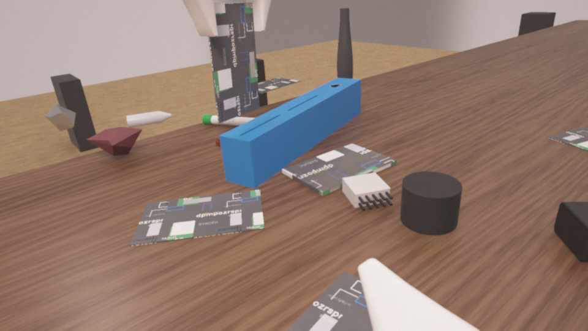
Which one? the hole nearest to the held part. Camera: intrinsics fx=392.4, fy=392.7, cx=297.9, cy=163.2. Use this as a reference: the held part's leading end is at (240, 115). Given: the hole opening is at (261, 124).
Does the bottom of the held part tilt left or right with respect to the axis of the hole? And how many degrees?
2° left
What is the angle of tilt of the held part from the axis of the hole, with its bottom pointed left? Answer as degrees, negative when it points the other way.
2
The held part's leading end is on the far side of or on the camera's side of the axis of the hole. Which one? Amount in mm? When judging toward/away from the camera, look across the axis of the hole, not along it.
Can't tell exactly from this view: somewhere between 3.0 mm to the camera's side and 9.0 mm to the far side. A closer look or another angle would help.
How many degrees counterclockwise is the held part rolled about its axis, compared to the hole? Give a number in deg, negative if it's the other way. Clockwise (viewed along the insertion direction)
1
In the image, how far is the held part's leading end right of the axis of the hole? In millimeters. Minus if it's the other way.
-16.5
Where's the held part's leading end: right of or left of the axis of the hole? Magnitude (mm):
16.5 mm left
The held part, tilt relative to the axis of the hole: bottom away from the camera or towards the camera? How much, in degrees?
3° towards
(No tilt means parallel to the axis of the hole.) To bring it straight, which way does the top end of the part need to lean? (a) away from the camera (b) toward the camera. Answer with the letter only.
b
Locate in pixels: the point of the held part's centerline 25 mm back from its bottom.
(237, 85)
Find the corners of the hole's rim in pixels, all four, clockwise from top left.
(239, 135), (278, 114), (280, 115), (241, 135)
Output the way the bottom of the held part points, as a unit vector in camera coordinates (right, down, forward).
[0.03, 0.93, 0.37]
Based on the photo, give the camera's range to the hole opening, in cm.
33.1 cm
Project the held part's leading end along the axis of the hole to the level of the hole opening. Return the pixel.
(241, 125)
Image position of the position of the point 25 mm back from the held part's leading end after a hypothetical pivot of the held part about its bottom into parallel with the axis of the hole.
(236, 85)
